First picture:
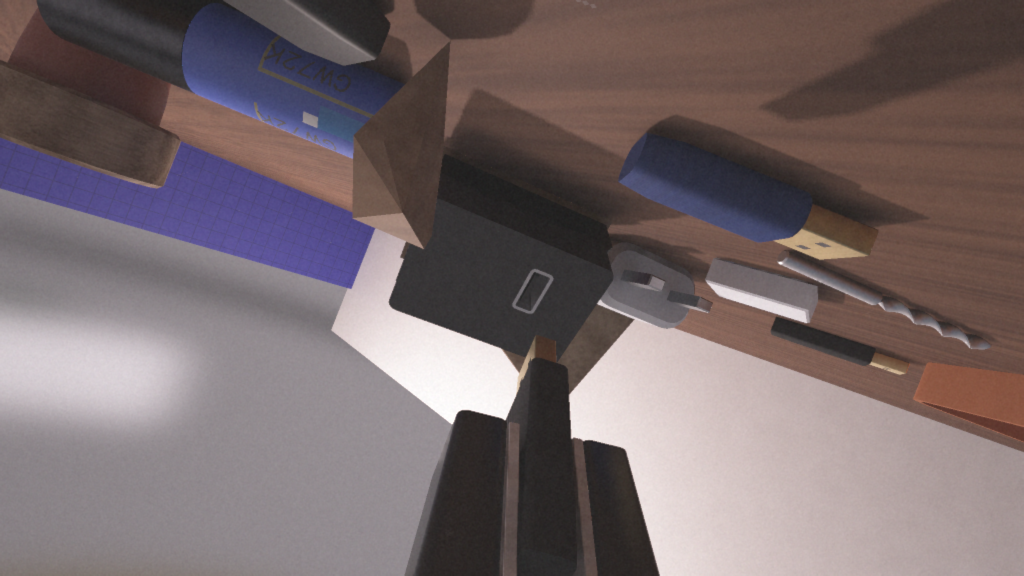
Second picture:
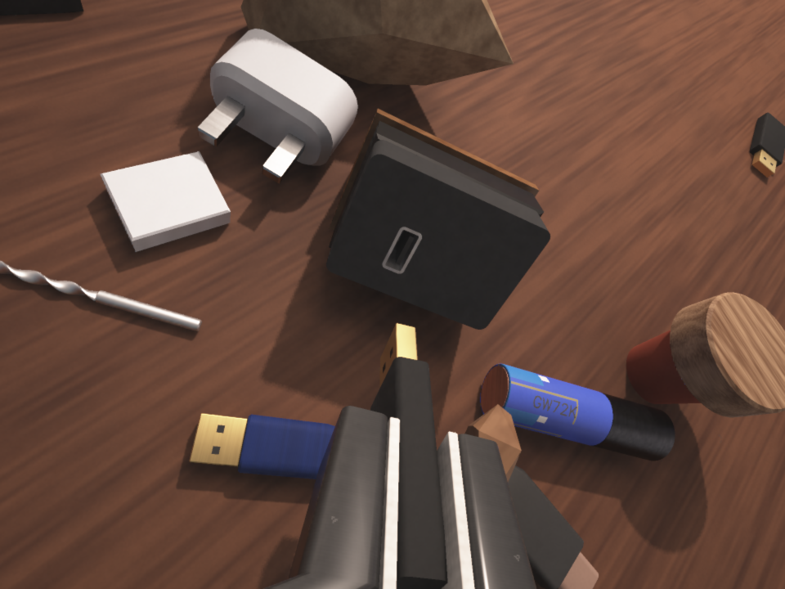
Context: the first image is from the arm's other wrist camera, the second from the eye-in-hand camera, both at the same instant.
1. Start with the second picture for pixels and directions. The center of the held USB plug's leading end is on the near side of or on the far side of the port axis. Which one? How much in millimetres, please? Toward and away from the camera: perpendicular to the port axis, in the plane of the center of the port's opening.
far side, 5 mm

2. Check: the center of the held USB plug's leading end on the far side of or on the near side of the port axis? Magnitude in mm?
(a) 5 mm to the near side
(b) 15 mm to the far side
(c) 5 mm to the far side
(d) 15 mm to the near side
c

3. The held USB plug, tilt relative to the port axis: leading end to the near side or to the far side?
near side

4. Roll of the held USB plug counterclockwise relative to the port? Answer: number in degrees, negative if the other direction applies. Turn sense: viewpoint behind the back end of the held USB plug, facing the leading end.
6

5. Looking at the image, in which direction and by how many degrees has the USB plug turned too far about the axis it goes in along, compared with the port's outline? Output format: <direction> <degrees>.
counterclockwise 6

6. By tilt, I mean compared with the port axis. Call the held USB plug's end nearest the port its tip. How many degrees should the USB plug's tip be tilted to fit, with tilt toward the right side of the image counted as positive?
2°

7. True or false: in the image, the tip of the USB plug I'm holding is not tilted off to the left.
False
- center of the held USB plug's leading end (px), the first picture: (536,359)
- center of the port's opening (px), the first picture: (532,292)
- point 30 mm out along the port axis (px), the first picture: (533,366)
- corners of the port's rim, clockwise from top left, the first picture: (534,271), (550,278), (530,311), (514,305)
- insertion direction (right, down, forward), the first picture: [0.03, -0.55, 0.83]
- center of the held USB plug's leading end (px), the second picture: (397,343)
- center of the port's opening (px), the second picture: (401,251)
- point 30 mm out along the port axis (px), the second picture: (400,314)
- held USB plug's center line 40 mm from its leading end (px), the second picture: (401,528)
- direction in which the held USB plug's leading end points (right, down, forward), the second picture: [-0.01, -0.64, 0.77]
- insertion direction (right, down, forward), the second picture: [0.03, -0.55, 0.83]
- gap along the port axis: 34 mm
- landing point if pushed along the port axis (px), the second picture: (399,267)
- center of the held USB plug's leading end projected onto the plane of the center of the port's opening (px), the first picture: (534,275)
